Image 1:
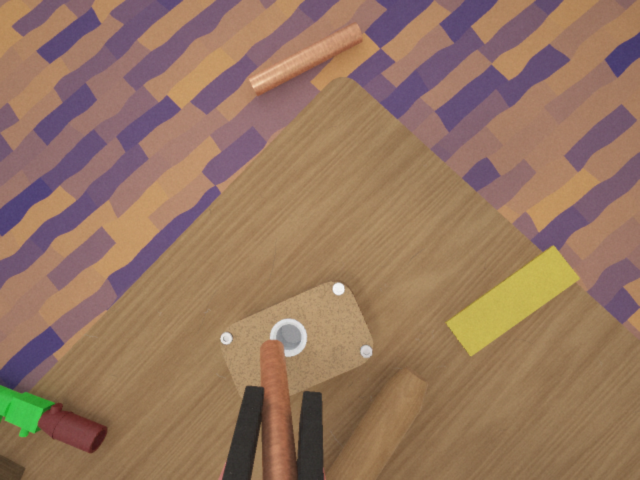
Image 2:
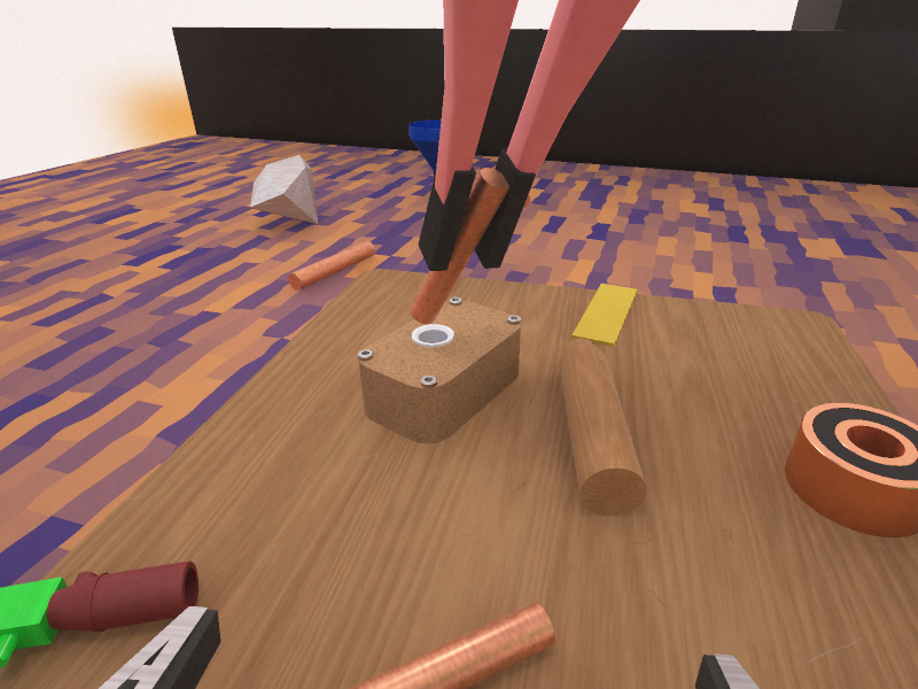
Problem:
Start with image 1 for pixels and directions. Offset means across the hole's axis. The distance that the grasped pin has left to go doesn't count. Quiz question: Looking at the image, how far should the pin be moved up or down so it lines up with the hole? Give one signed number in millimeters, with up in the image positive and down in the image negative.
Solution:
+3 mm
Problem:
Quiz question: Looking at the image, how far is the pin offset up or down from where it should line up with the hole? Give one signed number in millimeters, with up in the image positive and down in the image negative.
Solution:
-3 mm
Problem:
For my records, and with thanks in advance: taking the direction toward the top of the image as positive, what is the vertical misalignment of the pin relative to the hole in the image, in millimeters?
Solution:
-3 mm
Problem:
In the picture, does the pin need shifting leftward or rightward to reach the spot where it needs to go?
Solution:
It needs shifting rightward.
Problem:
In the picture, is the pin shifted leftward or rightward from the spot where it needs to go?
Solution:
It's shifted leftward.
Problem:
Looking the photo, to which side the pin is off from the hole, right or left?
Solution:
Left
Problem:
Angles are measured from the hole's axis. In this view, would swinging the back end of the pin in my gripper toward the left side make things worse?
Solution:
No
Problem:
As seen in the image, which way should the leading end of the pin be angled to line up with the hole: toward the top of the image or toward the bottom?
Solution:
bottom
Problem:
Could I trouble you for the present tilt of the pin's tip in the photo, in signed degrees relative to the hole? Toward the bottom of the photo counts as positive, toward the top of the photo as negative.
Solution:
-26°
